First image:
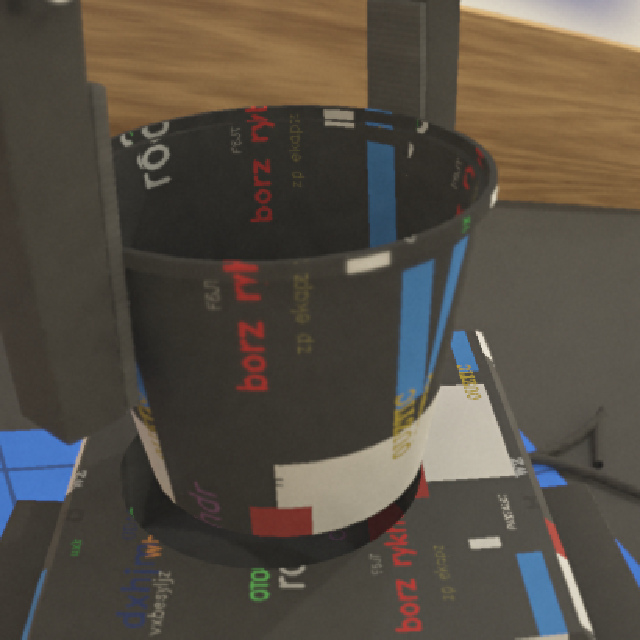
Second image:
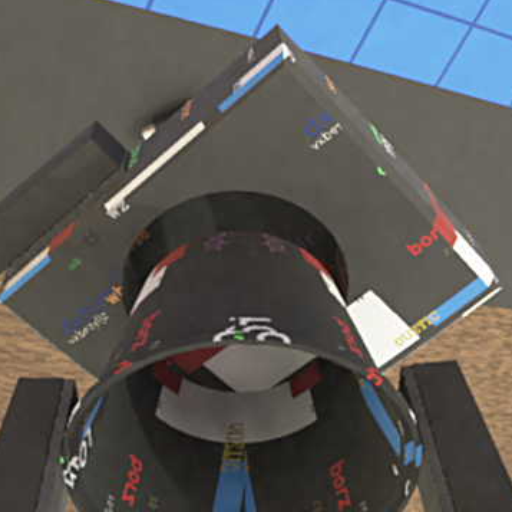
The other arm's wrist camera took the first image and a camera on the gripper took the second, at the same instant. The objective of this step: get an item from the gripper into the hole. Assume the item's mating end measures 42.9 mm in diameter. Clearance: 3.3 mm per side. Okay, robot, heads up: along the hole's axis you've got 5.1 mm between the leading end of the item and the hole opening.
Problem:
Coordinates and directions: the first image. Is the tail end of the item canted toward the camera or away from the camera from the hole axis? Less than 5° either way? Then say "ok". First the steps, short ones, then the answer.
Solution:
If it were straight, the item would be seen about 53° from end-on
It's seen about 53° from end-on
Its tail end leans 53 - 53 = 0°
So: ok

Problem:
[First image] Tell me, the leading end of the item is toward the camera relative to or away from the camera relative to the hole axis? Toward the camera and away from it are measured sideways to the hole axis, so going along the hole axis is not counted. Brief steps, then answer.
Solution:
The first image: leading end at (287,445), hole at (269,464)
The second image: leading end at (239,317), hole at (235,291)
Let g be the gap along the axis, d the offset away from the first image's camera, and s the offset to the right in the first image
s ≈ 2.9 mm
In the first image it looks 2.9 mm out along the axis: 0.79 g + 0.62 d - 0.01 s = 2.9
In the second image it looks 5.7 mm out along the axis: 0.57 g - 0.55 d + 0.61 s = 5.7
Solving: g = 5.1 mm, d = -1.8 mm
So: Toward

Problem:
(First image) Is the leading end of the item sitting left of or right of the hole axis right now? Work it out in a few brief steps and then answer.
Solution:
Leading end at (287,445), hole at (269,464)
Gap along the axis ≈ 5.1 mm
Pushed straight in, it lands at (288,469)
Its miss has a component of 17.9 px right
Scale that way ≈ 6.17 px/mm
Offset = 17.9 / 6.17 = 2.9 mm
So: Right
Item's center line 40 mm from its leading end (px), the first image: (274,212)
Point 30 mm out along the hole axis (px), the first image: (261,303)
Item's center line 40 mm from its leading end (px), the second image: (241,451)
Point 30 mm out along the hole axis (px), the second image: (238,382)
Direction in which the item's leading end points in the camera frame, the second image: [0.01, -0.36, 0.93]
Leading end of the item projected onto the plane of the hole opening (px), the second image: (238,304)

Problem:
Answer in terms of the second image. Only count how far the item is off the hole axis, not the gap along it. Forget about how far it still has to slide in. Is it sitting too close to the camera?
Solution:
No
